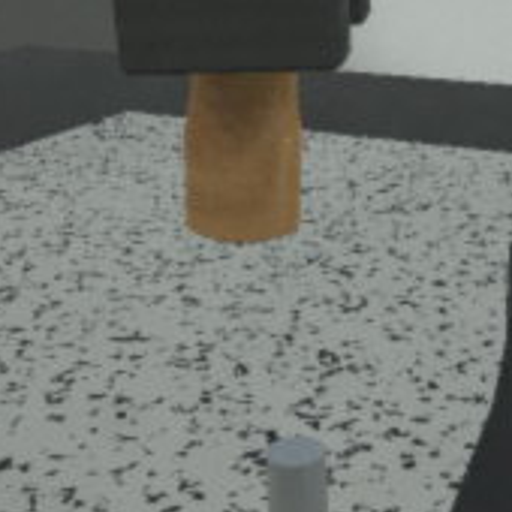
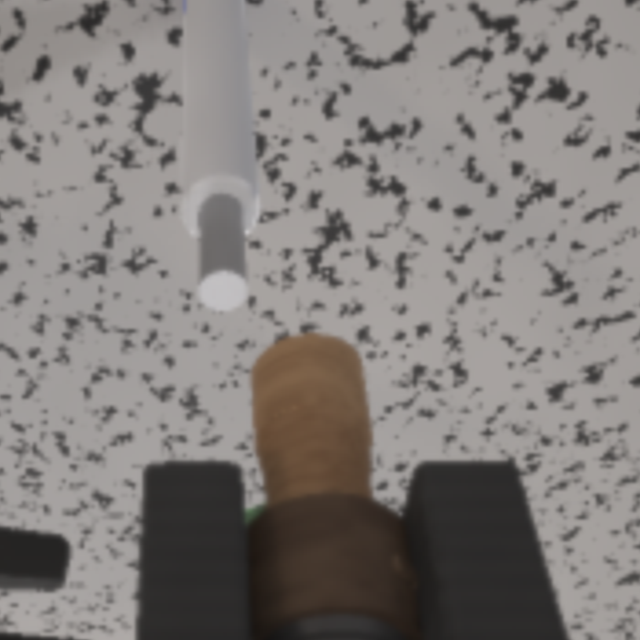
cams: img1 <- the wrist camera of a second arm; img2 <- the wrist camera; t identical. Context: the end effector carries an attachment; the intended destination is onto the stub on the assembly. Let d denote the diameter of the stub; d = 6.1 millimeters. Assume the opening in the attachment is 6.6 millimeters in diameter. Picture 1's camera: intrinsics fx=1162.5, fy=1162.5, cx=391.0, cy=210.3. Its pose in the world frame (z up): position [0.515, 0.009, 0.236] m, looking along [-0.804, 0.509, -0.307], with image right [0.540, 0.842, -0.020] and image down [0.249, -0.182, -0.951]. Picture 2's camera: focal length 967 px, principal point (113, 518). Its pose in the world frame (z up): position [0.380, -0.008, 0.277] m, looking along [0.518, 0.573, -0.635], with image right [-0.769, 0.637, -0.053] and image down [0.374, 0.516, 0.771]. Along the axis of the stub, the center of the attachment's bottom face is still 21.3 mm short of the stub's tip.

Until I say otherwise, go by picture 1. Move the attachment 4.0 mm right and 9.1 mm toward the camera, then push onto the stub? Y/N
No. Swing the attachment's tail end 4 degrees left, pivoting on its leading end. Then make that move, and push it straight on.
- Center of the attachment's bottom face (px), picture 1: (243, 224)
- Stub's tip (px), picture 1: (295, 450)
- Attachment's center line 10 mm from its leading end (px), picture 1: (243, 129)
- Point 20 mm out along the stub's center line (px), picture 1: (286, 265)
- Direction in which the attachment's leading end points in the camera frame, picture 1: [-0.04, 0.95, 0.31]
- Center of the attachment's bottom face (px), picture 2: (306, 372)
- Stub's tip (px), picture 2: (223, 291)
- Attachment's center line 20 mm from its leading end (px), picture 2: (320, 525)
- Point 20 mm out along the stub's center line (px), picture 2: (226, 402)
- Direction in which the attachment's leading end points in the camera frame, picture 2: [0.05, -0.81, 0.58]
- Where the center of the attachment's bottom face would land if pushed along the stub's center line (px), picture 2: (293, 252)
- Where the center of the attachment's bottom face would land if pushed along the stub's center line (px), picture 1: (254, 411)
